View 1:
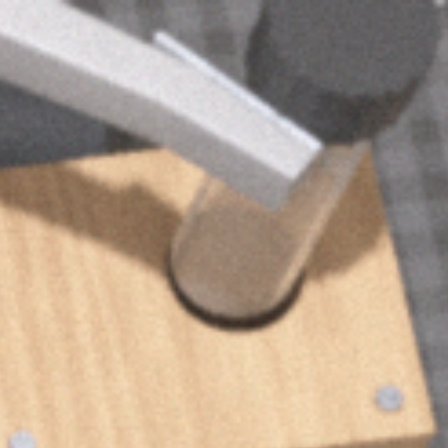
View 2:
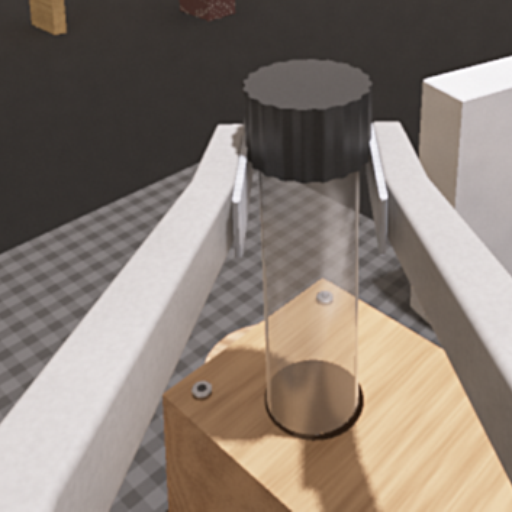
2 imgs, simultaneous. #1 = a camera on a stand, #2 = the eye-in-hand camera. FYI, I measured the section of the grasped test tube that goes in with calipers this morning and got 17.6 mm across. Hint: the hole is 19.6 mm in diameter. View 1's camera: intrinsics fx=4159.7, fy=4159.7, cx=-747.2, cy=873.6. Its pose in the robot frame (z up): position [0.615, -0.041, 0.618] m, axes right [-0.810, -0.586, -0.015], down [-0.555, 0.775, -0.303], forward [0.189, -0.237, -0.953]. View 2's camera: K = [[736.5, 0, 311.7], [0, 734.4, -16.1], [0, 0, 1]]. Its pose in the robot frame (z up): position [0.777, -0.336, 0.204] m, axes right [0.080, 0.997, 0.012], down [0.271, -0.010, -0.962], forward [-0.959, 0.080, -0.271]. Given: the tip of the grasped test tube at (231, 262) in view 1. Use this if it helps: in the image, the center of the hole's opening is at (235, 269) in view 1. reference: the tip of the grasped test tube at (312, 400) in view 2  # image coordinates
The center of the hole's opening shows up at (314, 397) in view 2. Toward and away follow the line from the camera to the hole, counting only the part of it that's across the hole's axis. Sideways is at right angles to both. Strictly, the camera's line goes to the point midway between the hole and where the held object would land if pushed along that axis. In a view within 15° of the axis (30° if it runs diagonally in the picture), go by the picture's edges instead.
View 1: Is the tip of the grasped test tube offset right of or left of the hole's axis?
Left
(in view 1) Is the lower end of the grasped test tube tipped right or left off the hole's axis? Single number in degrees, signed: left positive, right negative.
1
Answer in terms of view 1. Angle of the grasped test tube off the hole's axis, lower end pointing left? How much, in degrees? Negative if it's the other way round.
1
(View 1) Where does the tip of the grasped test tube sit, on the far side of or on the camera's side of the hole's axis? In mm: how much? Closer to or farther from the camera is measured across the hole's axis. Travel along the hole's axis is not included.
0.6 mm to the far side
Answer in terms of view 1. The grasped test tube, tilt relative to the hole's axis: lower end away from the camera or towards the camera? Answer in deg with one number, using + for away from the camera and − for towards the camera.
-1
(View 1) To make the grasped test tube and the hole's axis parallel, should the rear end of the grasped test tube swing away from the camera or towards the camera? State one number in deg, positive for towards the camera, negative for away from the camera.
1
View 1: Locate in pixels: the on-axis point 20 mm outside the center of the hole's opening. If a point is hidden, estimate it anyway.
(266, 204)
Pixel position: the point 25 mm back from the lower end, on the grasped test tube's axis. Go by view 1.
(274, 178)
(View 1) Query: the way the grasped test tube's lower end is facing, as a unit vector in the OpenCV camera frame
[-0.01, 0.32, 0.95]
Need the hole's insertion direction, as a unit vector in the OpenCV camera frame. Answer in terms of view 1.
[0.01, 0.30, 0.95]
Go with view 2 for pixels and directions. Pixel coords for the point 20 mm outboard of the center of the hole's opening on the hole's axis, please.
(315, 311)
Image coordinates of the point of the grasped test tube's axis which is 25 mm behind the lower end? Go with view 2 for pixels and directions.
(310, 290)
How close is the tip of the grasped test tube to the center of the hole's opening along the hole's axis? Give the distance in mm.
0.4 mm
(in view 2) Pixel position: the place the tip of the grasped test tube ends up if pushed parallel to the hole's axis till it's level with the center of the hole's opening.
(312, 401)
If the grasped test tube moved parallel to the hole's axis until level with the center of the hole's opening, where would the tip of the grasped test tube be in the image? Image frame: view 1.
(231, 264)
